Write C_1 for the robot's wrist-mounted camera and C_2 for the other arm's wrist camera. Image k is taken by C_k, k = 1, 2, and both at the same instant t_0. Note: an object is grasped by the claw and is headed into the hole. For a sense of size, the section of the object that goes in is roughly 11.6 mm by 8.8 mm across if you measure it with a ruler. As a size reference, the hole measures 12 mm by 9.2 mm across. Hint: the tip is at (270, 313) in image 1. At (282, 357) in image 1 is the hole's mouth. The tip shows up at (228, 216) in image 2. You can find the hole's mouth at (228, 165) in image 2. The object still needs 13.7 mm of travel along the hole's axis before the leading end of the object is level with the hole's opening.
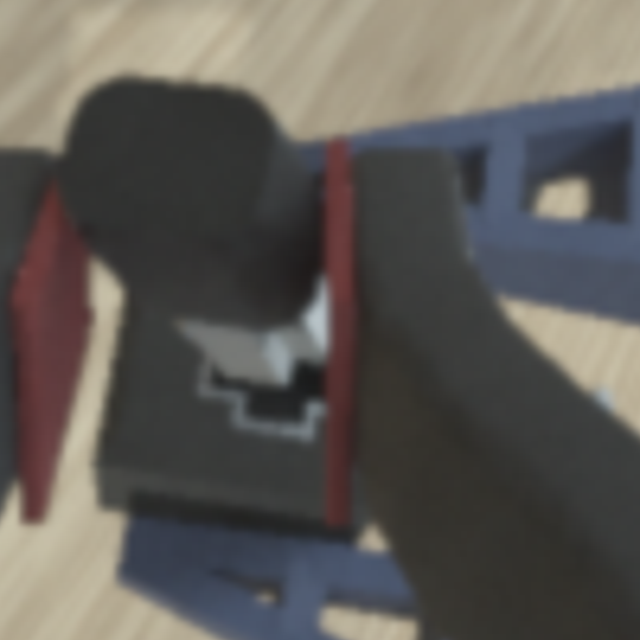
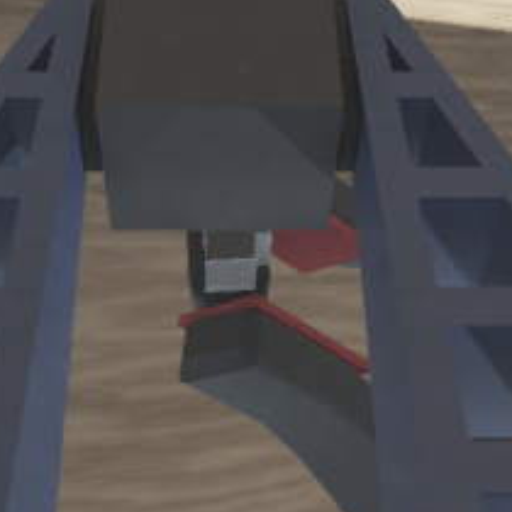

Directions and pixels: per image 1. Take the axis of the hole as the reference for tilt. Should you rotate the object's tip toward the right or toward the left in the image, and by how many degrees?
Toward the left, 14°
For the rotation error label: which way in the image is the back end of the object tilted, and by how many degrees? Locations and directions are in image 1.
Left, 14°
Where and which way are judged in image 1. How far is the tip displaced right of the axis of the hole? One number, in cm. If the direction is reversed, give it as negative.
-0.18
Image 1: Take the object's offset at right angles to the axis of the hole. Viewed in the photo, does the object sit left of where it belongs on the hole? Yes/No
Yes
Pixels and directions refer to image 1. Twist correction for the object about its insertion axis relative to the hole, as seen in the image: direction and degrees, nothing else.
counterclockwise 3°
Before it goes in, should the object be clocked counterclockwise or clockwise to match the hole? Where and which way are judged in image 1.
counterclockwise
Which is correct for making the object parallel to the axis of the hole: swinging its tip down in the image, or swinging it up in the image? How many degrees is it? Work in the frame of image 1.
Up, 2 degrees
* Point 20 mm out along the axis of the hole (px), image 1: (297, 292)
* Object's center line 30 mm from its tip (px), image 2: (227, 278)
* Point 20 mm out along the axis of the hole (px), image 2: (227, 254)
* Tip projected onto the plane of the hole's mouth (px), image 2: (229, 153)
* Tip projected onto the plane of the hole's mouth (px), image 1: (262, 356)
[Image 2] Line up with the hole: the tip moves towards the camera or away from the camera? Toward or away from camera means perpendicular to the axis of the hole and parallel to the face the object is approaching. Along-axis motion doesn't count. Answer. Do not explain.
Towards
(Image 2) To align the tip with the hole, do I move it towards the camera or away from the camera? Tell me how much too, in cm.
Towards, 0.18 cm
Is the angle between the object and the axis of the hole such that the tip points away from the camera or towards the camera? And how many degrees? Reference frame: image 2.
Towards, 15 degrees
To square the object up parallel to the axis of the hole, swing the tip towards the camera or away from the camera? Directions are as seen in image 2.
Away
